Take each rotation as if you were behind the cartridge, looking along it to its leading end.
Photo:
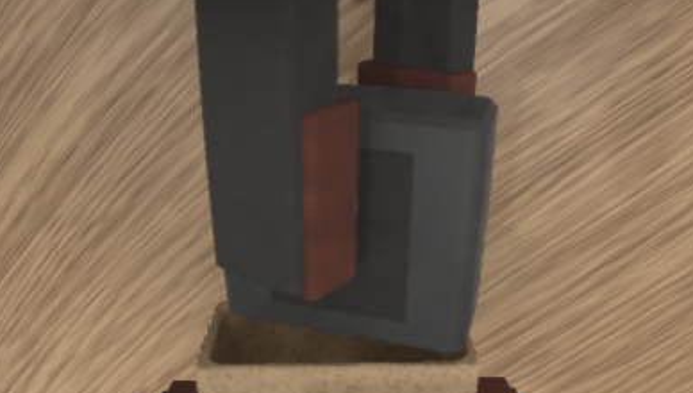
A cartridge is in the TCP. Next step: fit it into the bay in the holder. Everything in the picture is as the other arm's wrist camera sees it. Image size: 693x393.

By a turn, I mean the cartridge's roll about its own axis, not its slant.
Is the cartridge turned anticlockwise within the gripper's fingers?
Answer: yes
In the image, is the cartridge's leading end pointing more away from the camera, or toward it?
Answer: away
